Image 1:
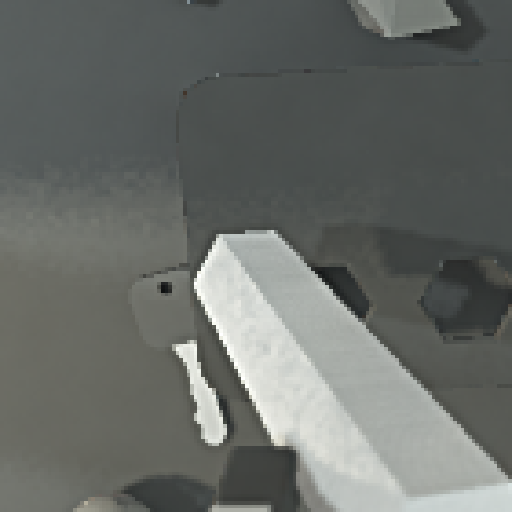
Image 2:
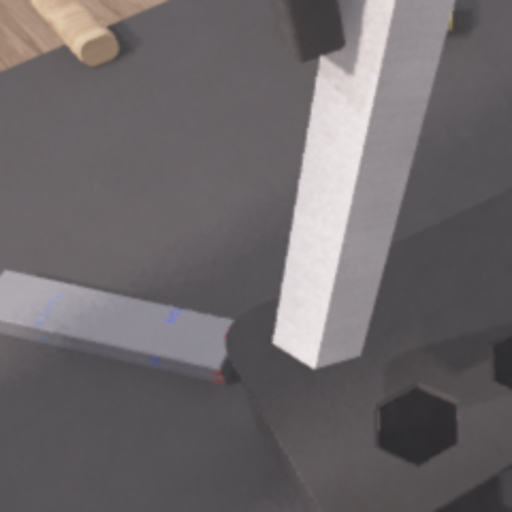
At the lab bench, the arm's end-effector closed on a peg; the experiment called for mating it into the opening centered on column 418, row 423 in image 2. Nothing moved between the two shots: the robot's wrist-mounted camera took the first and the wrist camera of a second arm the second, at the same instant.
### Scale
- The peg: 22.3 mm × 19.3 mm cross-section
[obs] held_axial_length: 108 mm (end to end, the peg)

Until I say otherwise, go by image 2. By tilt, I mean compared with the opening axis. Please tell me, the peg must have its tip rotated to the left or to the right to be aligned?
To the right.

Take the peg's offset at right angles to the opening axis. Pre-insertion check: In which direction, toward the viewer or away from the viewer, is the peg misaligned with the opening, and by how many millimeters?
Away from the viewer, 10 mm

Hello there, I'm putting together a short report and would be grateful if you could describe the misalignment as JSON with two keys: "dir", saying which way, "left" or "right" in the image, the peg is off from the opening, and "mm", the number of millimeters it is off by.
{"dir": "left", "mm": 20}

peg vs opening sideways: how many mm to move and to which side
20 mm, right

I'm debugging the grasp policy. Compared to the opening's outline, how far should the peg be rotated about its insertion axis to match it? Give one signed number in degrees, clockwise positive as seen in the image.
-3°

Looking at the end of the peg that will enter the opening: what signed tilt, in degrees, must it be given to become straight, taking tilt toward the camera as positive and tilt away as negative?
-4°
